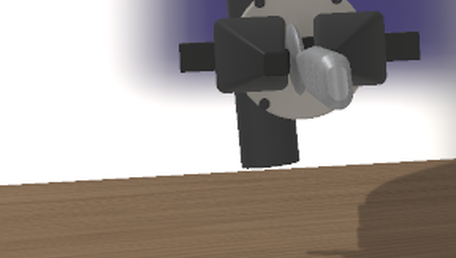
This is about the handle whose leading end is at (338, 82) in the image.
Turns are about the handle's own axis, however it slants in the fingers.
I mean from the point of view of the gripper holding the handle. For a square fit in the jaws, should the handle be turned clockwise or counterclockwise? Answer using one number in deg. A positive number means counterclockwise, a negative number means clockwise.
+3.9
